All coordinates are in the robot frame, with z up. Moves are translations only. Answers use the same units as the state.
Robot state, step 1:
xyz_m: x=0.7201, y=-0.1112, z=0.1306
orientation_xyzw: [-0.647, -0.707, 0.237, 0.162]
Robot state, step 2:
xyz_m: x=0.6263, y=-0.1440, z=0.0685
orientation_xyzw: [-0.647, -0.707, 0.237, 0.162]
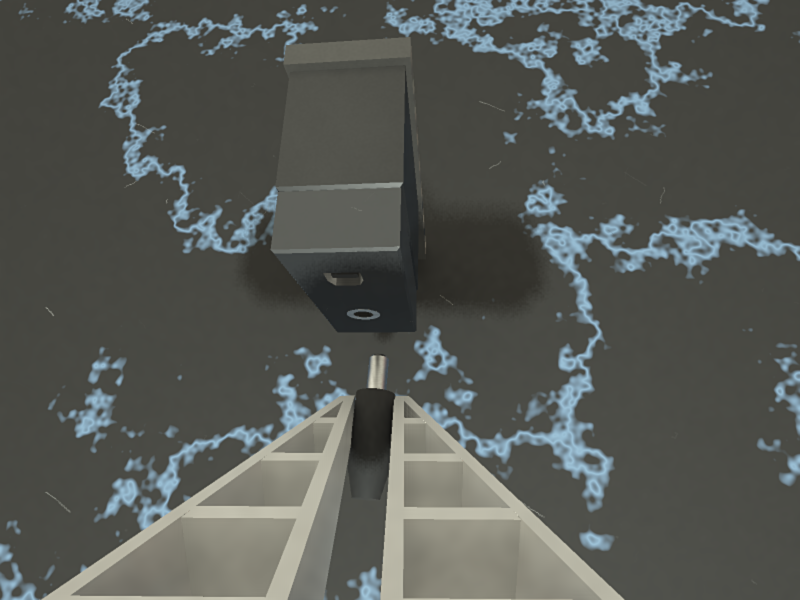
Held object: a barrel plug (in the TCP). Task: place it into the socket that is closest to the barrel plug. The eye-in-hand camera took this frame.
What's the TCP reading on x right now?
0.6263 m
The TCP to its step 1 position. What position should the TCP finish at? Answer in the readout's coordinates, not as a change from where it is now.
x=0.7201, y=-0.1112, z=0.1306
